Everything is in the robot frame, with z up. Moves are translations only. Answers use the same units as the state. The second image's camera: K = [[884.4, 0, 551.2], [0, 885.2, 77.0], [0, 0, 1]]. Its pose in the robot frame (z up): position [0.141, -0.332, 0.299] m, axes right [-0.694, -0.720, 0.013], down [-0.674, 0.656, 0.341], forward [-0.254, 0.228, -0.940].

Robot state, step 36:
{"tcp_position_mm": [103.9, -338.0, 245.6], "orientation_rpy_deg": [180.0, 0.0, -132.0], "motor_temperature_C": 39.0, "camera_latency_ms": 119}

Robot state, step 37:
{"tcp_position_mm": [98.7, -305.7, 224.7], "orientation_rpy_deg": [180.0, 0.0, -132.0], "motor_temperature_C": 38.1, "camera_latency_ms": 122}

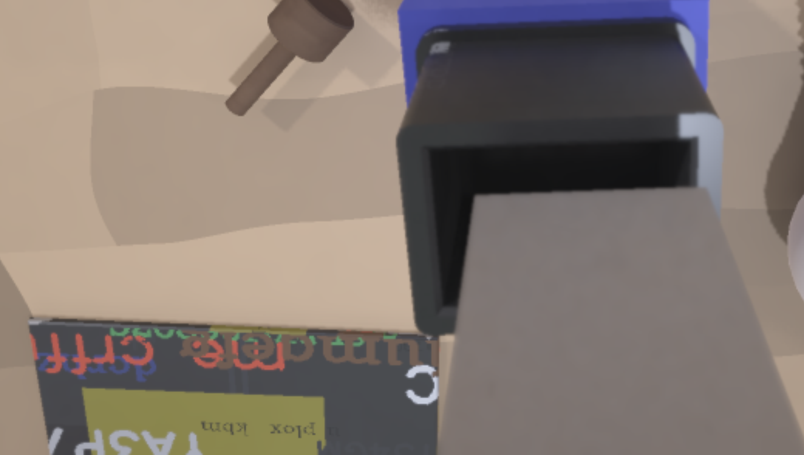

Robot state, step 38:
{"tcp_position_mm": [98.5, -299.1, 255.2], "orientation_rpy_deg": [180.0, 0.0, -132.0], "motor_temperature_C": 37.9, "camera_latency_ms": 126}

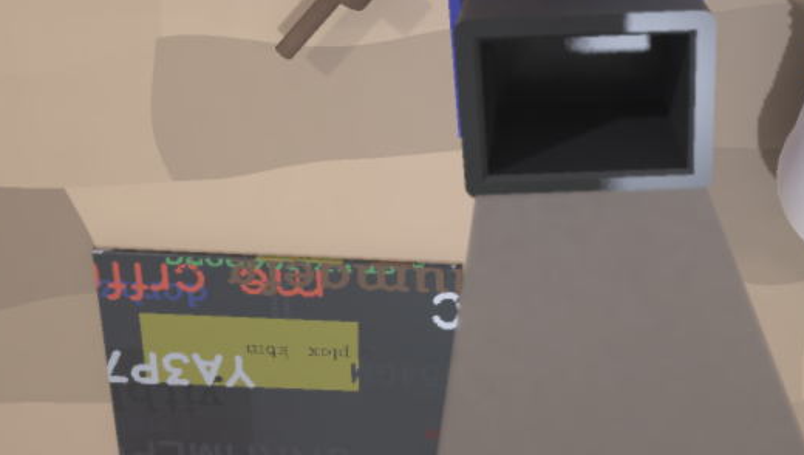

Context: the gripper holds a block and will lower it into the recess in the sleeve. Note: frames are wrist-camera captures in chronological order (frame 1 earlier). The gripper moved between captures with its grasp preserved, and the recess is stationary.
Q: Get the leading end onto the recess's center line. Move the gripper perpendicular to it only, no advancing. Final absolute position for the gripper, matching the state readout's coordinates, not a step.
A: [98.2, -300.8, 255.2]

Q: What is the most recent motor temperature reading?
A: 37.9 C

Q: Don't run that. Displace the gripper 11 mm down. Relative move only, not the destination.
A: [0.0, 0.0, -11.0]
